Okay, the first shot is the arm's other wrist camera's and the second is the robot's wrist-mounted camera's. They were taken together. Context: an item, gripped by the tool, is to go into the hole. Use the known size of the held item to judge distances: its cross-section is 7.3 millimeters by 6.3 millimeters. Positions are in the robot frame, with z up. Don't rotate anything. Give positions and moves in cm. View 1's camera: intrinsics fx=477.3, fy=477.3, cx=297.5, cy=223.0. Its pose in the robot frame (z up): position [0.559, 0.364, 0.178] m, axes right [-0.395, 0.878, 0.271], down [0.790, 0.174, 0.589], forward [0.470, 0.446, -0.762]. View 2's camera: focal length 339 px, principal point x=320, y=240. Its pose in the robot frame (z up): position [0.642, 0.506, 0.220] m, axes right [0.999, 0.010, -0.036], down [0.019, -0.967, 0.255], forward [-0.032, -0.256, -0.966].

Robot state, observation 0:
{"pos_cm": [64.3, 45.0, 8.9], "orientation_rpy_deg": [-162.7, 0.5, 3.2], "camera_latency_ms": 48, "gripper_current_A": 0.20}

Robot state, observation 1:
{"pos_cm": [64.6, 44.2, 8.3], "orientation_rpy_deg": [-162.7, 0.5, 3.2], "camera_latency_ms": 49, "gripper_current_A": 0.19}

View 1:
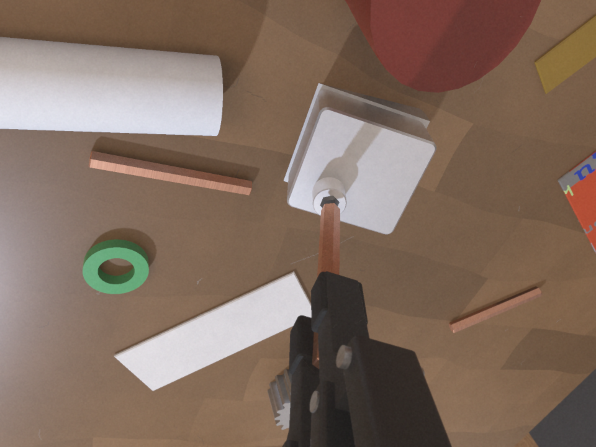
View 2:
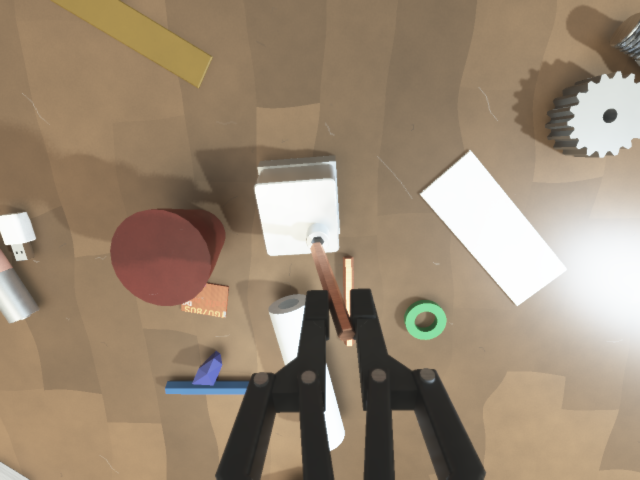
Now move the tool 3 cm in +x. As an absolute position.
[67.6, 44.2, 8.3]
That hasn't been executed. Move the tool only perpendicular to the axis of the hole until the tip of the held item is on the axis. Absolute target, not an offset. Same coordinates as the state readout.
[64.7, 44.2, 8.3]
